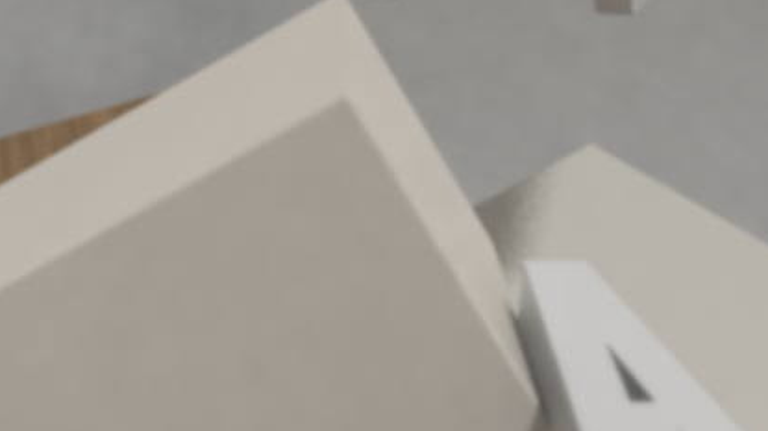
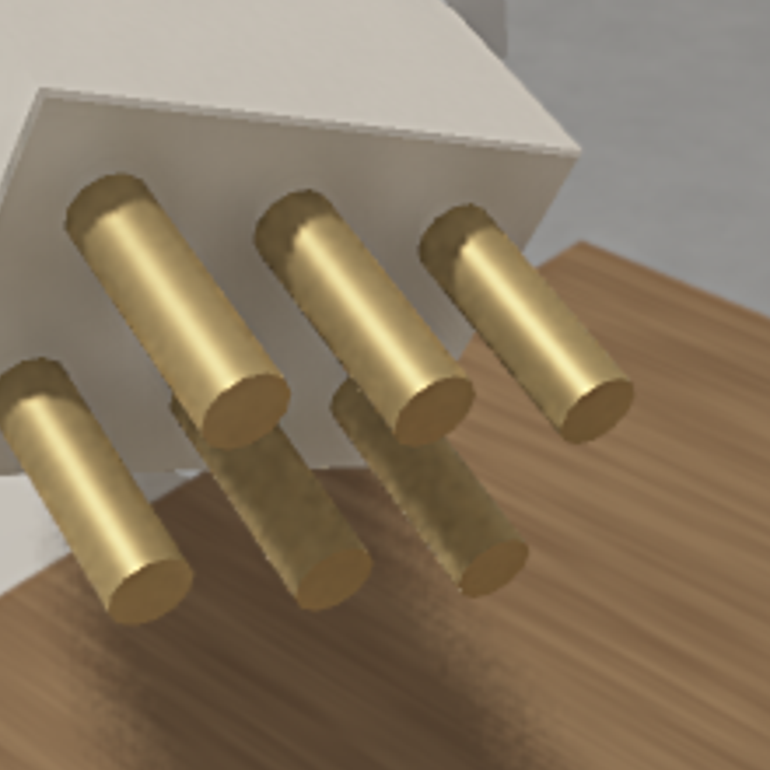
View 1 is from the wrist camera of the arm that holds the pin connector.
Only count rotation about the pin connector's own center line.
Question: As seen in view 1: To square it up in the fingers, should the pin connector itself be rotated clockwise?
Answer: yes
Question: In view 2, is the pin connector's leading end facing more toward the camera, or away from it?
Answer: toward
